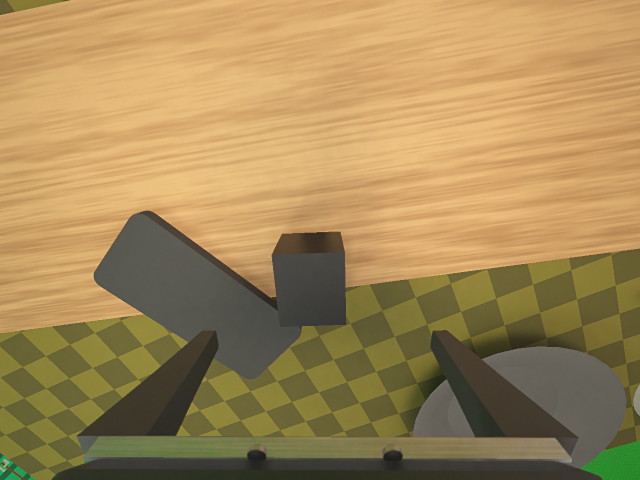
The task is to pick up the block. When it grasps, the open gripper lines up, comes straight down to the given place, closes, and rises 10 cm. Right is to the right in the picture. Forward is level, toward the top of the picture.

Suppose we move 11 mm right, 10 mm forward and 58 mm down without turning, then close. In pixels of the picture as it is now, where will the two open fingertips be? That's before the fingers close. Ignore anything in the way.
[265, 266] and [415, 265]

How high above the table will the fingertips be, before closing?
25 mm

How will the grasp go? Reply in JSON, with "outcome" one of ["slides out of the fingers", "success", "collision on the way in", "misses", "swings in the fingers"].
{"outcome": "success"}

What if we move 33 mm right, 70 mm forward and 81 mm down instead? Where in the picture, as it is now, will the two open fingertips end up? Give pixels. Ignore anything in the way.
[299, 170] and [447, 168]

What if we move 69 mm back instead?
[233, 440] and [413, 440]

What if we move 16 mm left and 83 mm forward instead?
[142, 150] and [418, 147]

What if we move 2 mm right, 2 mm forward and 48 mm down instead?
[248, 284] and [404, 284]

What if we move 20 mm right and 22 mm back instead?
[263, 375] and [466, 375]

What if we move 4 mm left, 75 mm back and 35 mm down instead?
[245, 392] and [389, 392]

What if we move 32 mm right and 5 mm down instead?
[287, 331] and [493, 331]

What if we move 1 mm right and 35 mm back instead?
[228, 394] and [423, 394]
